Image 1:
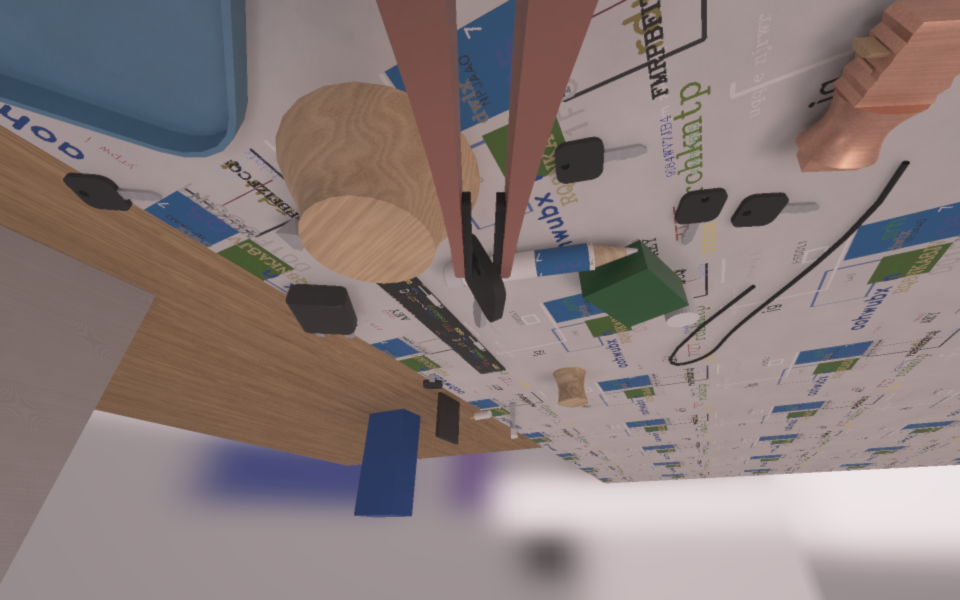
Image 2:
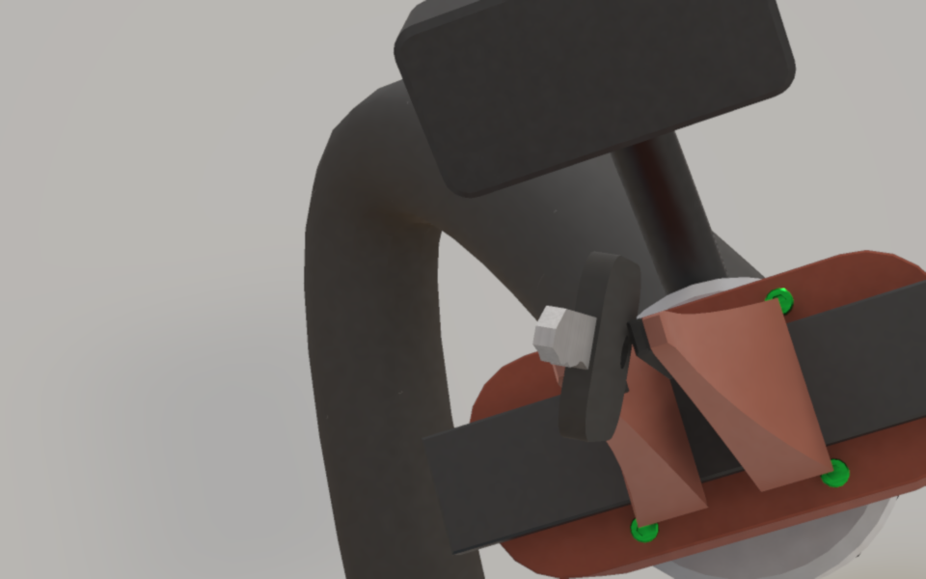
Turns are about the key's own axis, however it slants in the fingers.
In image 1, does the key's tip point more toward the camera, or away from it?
away
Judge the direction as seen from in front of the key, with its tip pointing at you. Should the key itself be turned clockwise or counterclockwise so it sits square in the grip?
counterclockwise
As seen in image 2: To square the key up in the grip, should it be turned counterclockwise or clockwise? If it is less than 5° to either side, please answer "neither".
counterclockwise
